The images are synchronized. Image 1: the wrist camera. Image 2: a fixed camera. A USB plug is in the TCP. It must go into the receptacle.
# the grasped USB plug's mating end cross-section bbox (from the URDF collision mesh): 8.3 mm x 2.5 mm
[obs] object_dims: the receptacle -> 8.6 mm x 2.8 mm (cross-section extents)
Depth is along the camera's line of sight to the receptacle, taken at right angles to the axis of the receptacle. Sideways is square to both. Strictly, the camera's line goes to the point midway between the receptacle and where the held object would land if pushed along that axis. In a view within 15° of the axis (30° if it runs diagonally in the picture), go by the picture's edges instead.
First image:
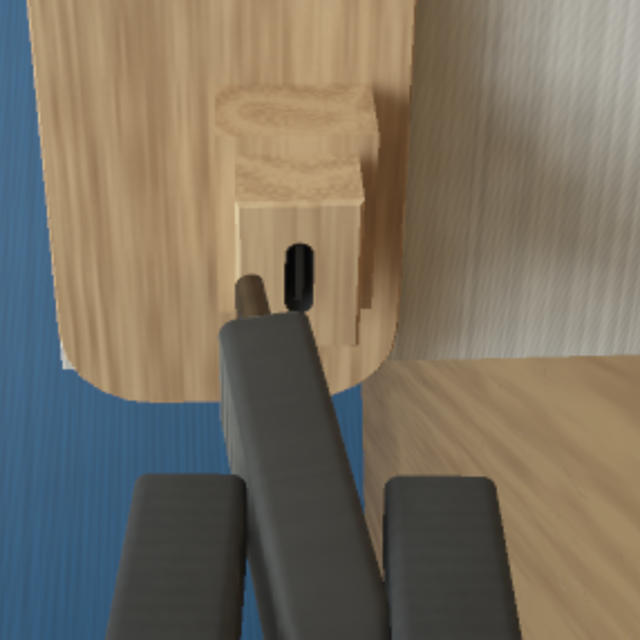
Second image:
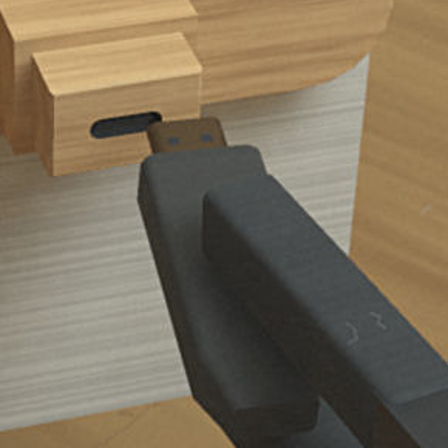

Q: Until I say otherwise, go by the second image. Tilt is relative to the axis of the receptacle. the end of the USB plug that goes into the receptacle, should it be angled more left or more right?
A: left
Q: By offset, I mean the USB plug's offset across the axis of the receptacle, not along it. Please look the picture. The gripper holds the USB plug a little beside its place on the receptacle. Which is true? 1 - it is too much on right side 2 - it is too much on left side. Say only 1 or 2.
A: 1
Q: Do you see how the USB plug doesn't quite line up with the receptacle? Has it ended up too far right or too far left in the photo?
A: It's ended up too far right.
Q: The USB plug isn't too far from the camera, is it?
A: No, it isn't.
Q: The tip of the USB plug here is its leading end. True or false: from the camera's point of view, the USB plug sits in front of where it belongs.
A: True
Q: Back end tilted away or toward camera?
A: away
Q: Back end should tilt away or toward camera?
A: toward
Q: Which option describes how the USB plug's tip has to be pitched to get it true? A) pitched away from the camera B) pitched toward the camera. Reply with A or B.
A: A
